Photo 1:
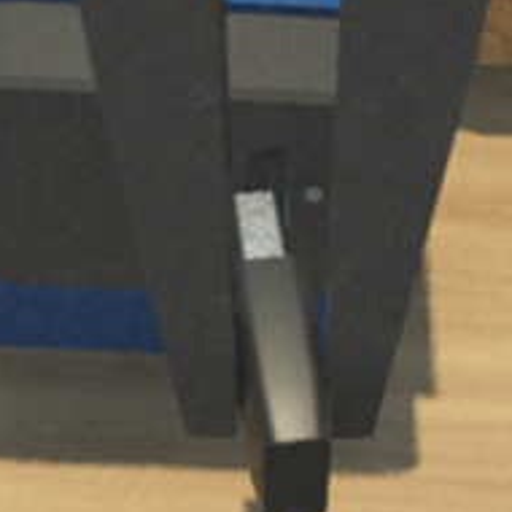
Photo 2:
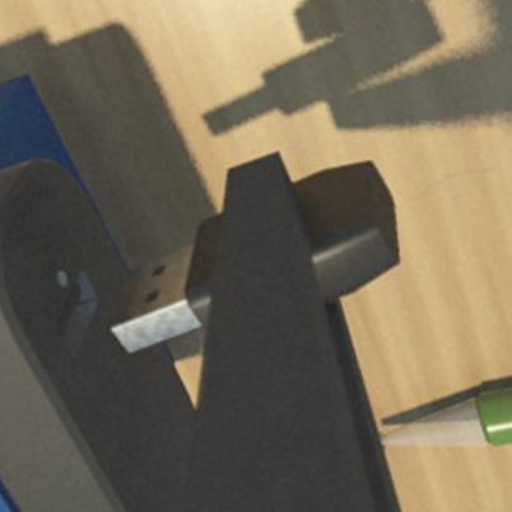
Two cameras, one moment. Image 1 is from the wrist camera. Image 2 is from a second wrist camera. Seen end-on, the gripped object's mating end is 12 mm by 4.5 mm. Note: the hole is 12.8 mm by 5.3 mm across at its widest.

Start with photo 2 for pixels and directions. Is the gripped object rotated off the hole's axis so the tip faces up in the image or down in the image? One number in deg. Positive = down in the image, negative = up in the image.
6

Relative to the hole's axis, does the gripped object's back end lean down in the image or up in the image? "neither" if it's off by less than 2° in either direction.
Up

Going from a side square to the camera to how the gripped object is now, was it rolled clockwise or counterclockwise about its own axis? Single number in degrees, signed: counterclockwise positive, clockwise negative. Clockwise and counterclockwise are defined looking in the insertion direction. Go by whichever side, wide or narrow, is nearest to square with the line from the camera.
32

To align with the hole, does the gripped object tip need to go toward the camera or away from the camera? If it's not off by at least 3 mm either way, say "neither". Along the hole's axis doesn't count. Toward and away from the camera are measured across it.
neither

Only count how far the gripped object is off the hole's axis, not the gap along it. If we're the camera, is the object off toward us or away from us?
away from us

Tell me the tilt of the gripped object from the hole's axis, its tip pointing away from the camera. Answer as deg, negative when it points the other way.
4

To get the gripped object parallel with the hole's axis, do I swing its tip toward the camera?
Yes

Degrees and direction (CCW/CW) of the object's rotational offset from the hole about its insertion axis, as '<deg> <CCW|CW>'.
3 CCW

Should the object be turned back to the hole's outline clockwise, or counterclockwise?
clockwise
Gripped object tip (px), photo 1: (253, 230)
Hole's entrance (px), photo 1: (267, 190)
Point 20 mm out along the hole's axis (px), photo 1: (267, 318)
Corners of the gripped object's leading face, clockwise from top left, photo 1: (233, 193), (273, 190), (273, 265), (235, 268)
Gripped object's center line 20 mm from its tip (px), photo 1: (276, 363)
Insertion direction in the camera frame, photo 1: [-0.01, -0.85, 0.53]
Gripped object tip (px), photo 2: (128, 310)
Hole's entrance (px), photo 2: (78, 312)
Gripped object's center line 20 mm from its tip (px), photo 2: (263, 257)
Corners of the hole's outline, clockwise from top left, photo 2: (82, 268), (98, 299), (74, 359), (56, 326)
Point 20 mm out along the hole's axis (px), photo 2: (218, 276)
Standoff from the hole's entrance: 6.6 mm
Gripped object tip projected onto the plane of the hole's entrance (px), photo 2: (83, 322)
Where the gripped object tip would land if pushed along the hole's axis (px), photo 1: (254, 189)

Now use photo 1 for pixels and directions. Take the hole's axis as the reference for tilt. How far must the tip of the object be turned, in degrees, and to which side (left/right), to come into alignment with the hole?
7 degrees, right
